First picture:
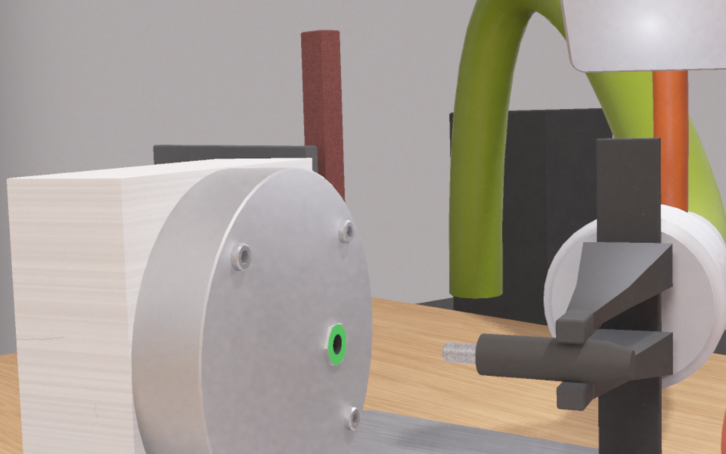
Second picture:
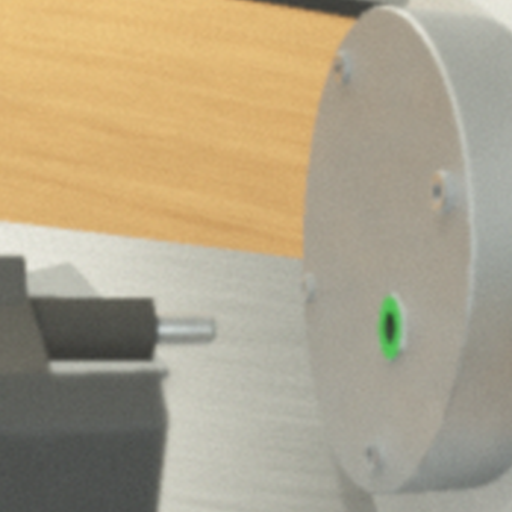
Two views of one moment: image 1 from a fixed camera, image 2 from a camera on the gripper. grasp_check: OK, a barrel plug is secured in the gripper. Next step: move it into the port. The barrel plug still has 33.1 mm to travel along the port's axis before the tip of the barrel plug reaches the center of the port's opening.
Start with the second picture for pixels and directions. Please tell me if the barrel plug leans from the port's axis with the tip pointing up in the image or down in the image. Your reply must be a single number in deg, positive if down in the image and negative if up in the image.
0
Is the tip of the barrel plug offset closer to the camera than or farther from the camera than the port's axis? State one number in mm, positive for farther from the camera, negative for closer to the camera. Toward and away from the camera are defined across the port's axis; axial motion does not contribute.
-0.1
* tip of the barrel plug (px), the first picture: [444, 351]
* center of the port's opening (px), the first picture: [337, 344]
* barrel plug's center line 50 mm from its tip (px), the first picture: [625, 364]
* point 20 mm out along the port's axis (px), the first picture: [400, 348]
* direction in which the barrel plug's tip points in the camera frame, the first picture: [-0.90, -0.02, 0.43]
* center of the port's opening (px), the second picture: [389, 327]
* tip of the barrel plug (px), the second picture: [214, 329]
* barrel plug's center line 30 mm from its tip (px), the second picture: [43, 329]
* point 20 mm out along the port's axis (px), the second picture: [285, 328]
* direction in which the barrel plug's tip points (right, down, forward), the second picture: [1.00, 0.01, 0.02]
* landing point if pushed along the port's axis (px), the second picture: [390, 328]
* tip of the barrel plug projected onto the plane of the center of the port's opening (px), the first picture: [337, 344]
